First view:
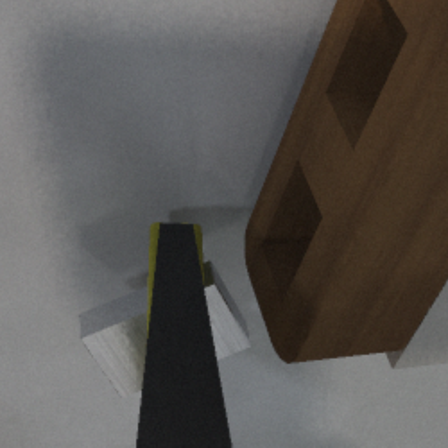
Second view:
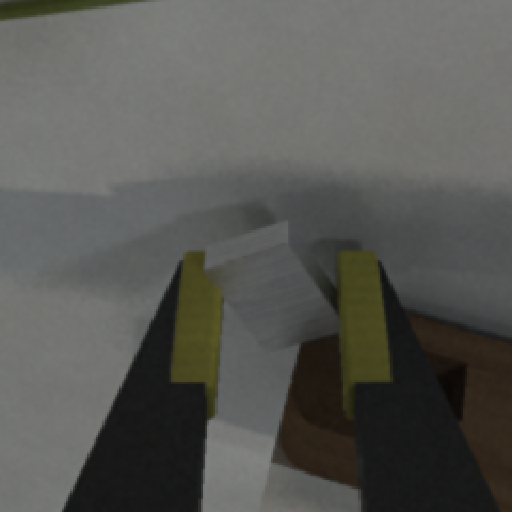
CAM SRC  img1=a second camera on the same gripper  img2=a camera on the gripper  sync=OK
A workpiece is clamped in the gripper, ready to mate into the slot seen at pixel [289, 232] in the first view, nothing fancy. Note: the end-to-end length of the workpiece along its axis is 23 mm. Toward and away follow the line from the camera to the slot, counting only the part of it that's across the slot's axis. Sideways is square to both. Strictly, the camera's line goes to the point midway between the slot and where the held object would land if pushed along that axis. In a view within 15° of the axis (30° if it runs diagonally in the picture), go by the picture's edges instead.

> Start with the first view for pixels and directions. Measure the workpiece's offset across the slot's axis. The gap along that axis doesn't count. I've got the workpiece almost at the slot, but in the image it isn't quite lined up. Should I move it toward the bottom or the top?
top
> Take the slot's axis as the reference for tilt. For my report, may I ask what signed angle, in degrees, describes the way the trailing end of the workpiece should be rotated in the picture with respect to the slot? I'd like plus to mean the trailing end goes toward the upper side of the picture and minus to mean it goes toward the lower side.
+16°
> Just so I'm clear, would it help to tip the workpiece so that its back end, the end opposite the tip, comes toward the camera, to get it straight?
Yes
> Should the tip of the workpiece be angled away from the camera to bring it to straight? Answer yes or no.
yes
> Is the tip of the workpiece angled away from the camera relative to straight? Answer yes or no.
no
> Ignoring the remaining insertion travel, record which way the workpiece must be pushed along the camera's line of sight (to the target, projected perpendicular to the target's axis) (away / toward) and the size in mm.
Toward, 15.4 mm
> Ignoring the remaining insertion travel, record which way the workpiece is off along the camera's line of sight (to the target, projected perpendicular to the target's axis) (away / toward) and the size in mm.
Away, 15.4 mm
